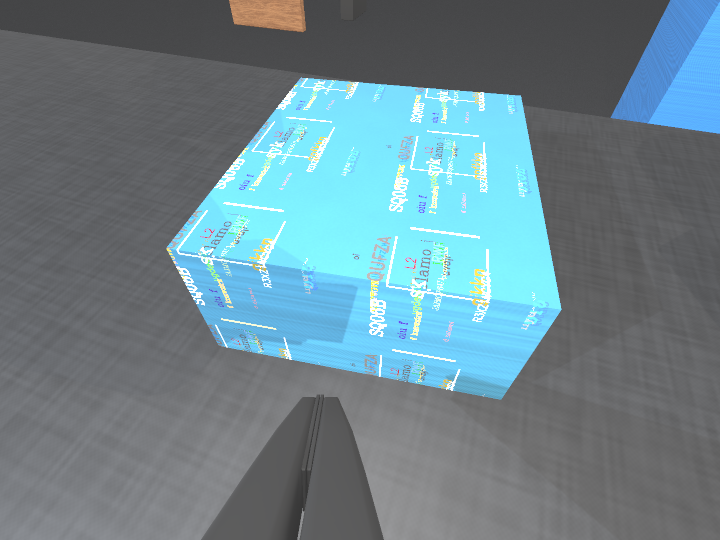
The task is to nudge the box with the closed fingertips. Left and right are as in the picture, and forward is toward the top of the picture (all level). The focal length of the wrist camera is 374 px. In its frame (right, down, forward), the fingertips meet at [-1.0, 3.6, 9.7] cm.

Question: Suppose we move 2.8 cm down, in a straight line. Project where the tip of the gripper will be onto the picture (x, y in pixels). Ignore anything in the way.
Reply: [327, 445]

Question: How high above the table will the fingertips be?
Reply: 1.7 cm

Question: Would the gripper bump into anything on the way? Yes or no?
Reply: No
